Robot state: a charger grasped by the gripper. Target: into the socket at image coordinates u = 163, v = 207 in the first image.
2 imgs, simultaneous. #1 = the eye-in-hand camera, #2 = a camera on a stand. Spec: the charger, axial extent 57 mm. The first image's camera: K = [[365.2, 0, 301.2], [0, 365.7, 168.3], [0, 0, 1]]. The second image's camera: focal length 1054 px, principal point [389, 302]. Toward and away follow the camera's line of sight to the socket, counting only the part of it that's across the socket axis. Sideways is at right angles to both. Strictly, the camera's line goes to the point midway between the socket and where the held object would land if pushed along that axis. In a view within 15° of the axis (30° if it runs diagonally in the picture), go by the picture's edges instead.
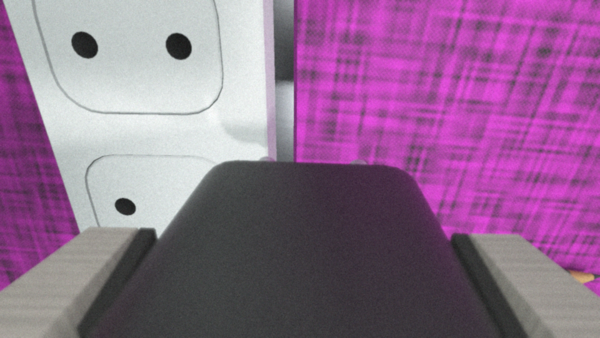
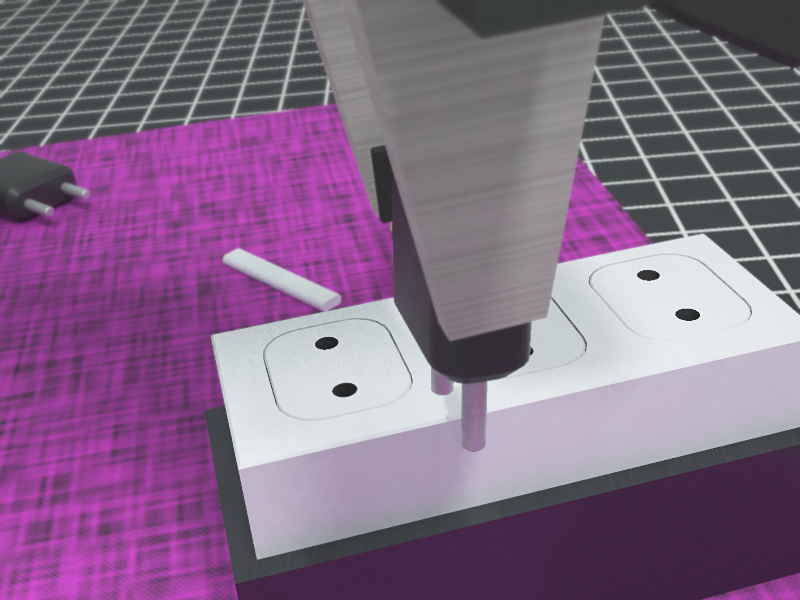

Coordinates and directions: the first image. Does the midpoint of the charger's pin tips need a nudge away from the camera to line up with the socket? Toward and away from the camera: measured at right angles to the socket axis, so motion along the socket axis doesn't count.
yes
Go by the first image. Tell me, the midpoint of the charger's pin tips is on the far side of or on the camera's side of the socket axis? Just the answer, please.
camera's side
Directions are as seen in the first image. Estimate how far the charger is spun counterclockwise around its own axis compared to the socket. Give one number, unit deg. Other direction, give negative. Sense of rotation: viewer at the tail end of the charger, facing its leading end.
0
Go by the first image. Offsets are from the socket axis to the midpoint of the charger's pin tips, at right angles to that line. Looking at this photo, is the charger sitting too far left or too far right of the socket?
It's sitting too far right.
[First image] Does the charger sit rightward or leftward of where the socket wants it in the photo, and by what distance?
Rightward, 28 mm
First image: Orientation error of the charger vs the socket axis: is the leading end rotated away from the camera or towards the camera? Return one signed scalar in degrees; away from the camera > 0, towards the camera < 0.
3
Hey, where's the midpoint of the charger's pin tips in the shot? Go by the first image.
[312, 166]
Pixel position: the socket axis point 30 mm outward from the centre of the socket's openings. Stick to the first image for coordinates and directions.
[104, 301]
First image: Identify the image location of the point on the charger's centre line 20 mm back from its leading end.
[308, 214]
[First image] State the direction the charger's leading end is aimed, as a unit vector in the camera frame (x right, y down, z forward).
[0.05, -0.39, 0.92]
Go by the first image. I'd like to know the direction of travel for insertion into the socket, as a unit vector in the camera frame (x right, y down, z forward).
[0.01, -0.46, 0.89]
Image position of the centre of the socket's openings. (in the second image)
[335, 365]
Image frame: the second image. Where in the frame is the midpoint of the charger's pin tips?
[457, 417]
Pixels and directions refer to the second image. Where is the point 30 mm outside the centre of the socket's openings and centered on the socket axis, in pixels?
[318, 242]
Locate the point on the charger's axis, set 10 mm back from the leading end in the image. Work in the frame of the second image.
[457, 370]
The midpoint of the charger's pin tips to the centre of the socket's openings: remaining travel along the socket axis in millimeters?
8 mm
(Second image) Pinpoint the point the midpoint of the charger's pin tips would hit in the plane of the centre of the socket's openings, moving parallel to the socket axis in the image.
[459, 451]
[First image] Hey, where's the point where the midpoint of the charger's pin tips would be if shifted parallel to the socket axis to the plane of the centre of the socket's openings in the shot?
[311, 150]
